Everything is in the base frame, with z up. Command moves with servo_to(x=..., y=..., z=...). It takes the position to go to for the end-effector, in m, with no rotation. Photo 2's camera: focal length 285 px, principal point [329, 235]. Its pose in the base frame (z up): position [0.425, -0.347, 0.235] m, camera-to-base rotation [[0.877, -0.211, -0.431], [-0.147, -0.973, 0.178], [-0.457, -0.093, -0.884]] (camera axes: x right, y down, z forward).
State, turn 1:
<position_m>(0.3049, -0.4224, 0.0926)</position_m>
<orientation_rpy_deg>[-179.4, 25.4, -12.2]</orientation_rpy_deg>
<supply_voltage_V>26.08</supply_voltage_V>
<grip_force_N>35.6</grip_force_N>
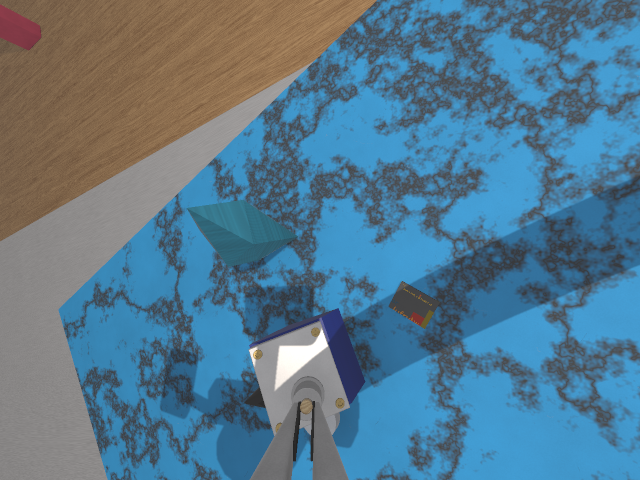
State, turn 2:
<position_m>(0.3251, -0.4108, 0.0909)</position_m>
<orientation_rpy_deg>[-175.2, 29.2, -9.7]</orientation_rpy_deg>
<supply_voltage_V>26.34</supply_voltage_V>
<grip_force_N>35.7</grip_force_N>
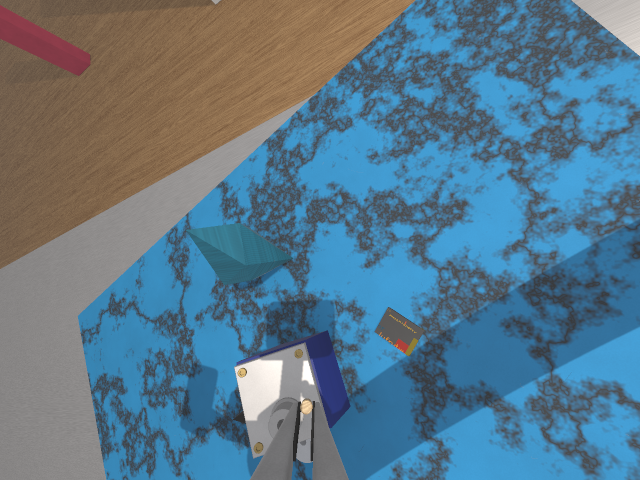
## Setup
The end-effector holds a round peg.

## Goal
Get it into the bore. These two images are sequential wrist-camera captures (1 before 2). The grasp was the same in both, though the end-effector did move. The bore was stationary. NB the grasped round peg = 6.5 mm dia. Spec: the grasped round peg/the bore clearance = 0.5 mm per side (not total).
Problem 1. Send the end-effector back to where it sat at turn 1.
servo_to(x=0.3049, y=-0.4224, z=0.0926)

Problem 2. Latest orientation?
[-175.2, 29.2, -9.7]

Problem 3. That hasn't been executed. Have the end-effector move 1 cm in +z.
servo_to(x=0.3251, y=-0.4108, z=0.1009)
